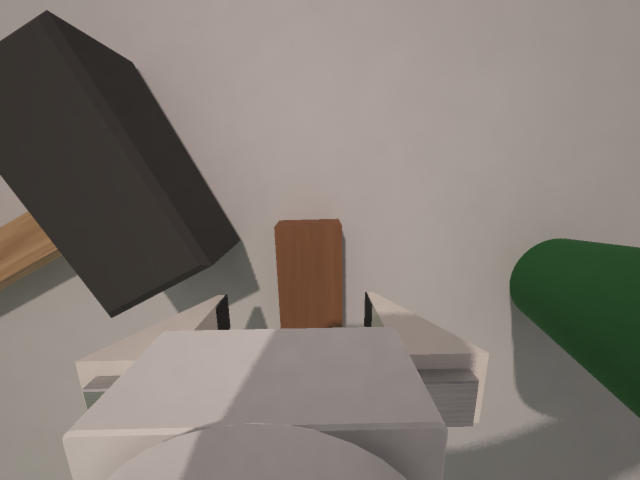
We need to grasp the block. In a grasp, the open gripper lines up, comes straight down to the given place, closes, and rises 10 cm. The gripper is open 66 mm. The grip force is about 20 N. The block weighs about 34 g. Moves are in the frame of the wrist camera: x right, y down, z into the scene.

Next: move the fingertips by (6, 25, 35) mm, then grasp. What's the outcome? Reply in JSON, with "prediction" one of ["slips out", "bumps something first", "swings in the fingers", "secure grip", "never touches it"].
{"prediction": "secure grip"}

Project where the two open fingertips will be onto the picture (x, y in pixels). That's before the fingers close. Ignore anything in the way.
(257, 337) and (365, 335)

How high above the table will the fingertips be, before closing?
10 mm

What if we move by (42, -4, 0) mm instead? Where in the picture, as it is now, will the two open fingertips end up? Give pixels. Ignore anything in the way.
(315, 303) and (450, 301)

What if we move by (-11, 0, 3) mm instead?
(209, 309) and (341, 307)

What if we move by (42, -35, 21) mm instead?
(315, 239) and (432, 237)
